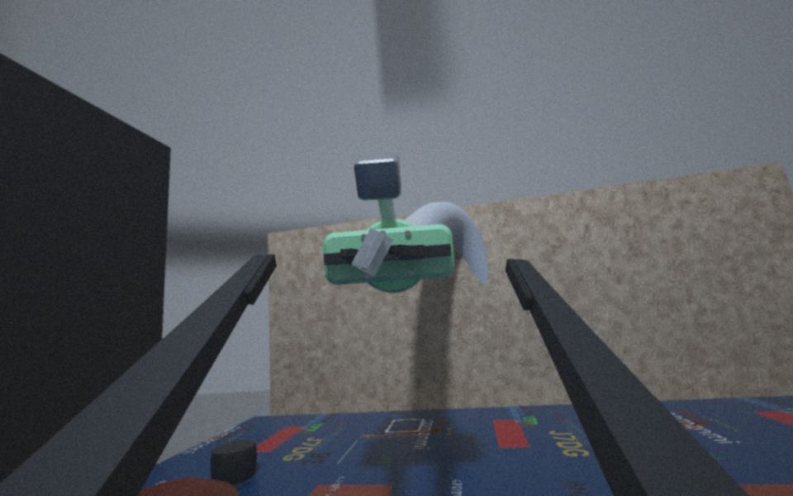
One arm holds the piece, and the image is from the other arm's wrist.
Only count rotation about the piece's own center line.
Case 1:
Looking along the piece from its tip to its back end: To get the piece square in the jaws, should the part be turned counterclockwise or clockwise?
Counterclockwise

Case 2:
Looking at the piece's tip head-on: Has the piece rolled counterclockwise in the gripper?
No

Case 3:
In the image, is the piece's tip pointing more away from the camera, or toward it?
Toward

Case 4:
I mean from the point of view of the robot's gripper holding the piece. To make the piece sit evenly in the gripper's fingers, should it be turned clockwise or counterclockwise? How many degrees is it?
32° clockwise
